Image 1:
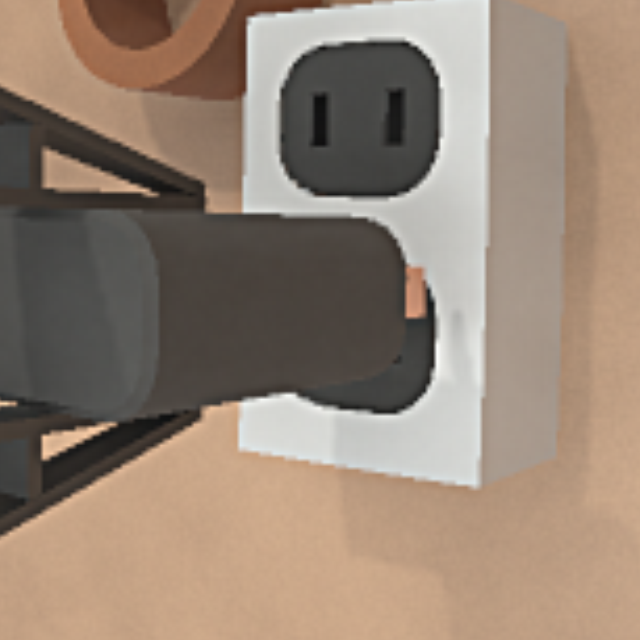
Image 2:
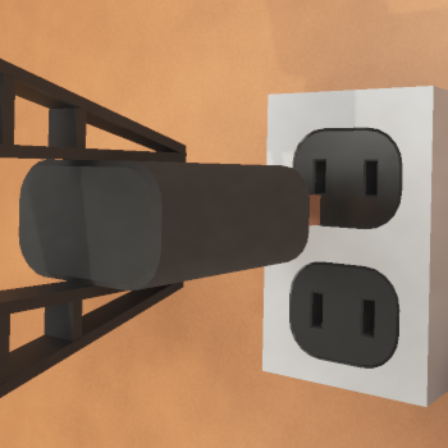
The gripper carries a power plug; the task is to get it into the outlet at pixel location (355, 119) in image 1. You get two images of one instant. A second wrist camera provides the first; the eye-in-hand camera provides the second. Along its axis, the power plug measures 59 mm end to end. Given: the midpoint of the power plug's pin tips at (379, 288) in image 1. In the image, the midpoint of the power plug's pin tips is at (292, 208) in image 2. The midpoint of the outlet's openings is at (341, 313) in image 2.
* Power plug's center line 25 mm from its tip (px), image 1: (259, 296)
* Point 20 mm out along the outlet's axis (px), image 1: (267, 105)
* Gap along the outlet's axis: 6.9 mm
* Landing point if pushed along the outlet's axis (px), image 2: (309, 207)
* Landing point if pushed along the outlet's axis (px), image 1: (406, 286)

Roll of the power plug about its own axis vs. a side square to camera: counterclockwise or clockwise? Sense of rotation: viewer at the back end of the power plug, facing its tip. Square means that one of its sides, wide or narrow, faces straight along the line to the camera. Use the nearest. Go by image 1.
Clockwise

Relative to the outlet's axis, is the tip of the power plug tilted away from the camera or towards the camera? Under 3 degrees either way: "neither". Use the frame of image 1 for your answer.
neither

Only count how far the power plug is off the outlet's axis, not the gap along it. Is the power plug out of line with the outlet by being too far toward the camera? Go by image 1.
Yes

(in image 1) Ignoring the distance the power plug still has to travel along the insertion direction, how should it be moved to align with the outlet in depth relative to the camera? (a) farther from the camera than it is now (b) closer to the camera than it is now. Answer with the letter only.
a

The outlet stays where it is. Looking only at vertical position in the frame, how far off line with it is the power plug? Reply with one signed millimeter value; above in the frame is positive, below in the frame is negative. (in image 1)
-22.7 mm

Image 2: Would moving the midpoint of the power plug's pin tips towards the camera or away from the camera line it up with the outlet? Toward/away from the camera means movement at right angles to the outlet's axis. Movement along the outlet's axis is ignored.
Towards

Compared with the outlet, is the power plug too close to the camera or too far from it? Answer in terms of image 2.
Too far
